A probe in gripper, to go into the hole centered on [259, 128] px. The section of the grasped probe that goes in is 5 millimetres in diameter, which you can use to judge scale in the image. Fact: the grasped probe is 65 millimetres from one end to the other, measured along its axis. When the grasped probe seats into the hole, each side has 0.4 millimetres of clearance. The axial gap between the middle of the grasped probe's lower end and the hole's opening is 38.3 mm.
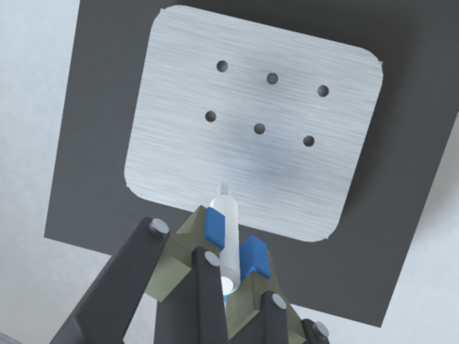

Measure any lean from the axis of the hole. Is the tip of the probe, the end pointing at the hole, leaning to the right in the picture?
No
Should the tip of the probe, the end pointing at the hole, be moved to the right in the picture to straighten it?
Yes
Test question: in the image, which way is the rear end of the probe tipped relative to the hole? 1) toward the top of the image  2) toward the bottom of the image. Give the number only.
2
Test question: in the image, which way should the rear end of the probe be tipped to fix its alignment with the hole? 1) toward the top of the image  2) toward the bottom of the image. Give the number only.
1
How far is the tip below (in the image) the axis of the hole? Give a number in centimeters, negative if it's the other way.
1.74
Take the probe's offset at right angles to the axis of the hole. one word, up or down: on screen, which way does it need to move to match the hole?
up
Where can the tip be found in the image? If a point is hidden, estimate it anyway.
(224, 180)
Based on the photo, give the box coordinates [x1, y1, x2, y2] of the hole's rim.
[253, 123, 265, 134]
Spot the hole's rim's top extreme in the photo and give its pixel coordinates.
(259, 123)
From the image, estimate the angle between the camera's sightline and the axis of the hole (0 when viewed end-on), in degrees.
6
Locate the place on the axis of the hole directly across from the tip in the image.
(257, 139)
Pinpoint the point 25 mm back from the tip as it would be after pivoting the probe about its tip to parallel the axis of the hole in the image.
(217, 196)
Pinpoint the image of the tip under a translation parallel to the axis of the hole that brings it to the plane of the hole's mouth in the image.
(232, 162)
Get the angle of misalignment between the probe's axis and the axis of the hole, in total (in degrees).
14
